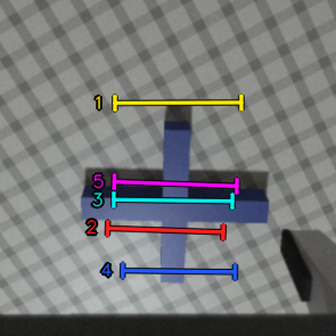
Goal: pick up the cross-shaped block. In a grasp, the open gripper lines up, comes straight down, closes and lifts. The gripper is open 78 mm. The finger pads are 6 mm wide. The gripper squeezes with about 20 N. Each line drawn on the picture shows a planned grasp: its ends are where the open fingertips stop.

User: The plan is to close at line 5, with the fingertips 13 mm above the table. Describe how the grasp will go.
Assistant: It's held firmly, and lifts cleanly.
